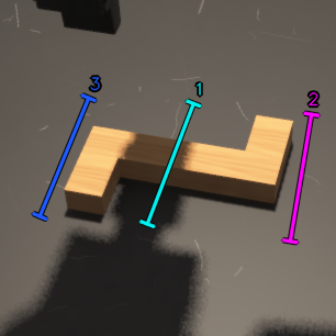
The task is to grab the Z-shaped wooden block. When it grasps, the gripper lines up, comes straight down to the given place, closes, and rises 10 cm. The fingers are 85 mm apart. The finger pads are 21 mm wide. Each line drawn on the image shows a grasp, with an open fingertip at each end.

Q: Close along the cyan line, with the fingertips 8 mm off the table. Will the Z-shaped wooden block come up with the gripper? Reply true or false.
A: true
